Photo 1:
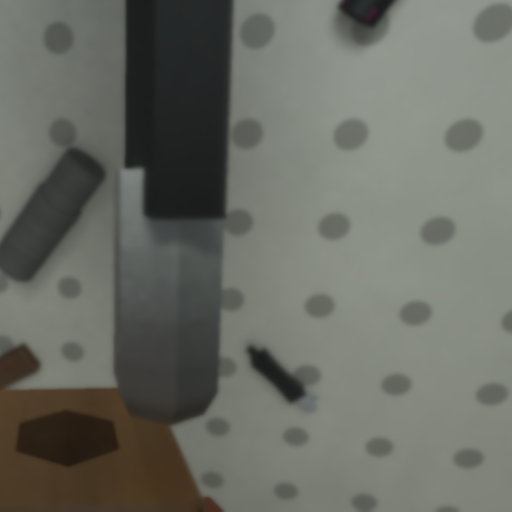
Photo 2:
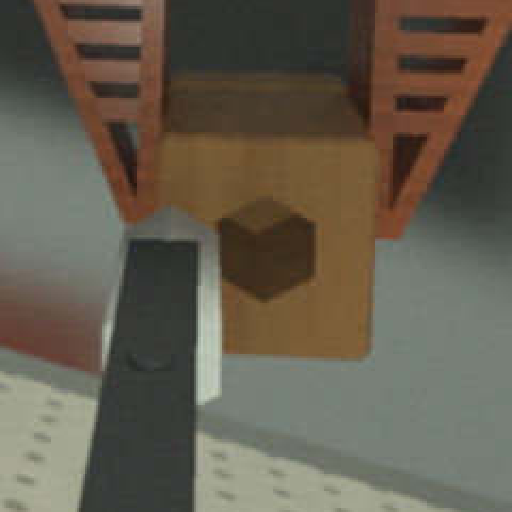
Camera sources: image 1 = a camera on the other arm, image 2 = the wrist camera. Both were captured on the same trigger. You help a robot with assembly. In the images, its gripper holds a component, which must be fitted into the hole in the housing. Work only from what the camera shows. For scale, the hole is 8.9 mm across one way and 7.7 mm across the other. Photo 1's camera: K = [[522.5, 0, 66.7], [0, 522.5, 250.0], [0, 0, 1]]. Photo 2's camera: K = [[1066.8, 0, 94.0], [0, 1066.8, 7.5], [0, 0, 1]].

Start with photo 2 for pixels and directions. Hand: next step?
Shift the component 7 mm right and 1 mm to the far side. Then guide it straight in.
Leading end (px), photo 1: (162, 405)
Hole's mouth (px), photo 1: (66, 434)
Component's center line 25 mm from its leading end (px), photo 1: (169, 61)
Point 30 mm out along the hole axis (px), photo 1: (62, 31)
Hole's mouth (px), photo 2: (264, 250)
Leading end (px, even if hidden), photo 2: (171, 247)
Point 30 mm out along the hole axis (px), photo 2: (295, 478)
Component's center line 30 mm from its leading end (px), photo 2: (150, 482)
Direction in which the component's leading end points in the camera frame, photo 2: [0.10, -0.17, 0.98]
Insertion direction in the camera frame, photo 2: [0.10, -0.17, 0.98]
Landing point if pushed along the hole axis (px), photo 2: (172, 233)
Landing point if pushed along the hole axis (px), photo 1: (162, 439)
